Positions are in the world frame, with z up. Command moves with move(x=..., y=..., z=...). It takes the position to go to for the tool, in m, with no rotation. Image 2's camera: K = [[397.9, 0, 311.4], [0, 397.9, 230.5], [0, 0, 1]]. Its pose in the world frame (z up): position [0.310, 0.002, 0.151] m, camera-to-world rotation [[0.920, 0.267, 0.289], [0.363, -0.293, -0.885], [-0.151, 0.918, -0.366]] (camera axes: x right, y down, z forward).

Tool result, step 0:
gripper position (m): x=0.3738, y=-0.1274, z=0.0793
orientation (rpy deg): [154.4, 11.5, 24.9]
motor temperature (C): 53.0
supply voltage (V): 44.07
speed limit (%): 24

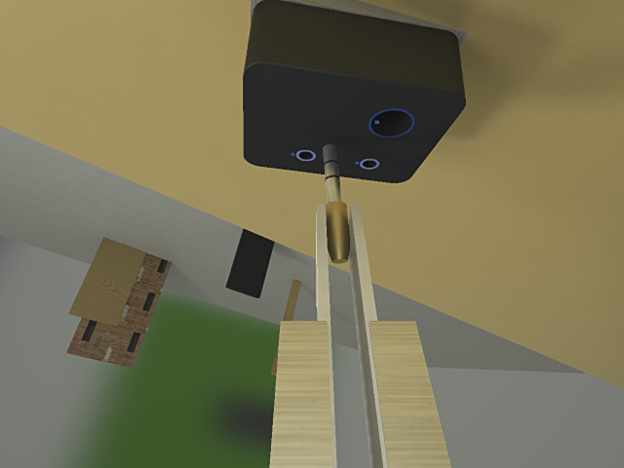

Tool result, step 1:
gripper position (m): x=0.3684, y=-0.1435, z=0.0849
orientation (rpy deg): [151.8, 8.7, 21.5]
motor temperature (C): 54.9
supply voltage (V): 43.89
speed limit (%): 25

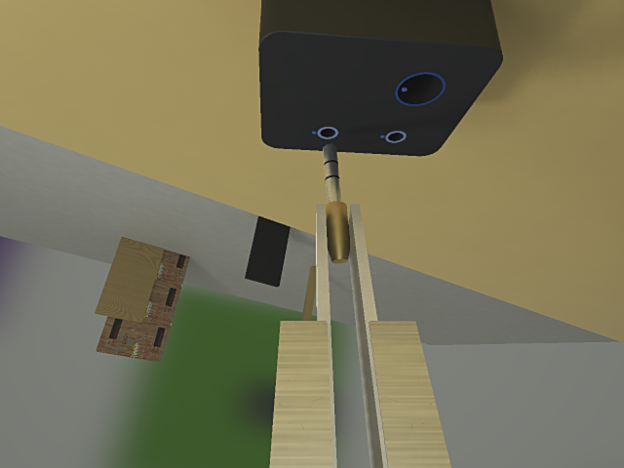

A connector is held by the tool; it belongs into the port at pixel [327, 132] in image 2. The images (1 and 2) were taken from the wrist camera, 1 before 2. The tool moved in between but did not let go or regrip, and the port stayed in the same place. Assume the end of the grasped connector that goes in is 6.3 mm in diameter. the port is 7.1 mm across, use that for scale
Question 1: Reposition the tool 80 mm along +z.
move(x=0.3684, y=-0.1435, z=0.1649)
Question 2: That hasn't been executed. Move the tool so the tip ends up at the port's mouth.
move(x=0.3667, y=-0.1440, z=0.0778)
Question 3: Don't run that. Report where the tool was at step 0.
x=0.3738, y=-0.1274, z=0.0793
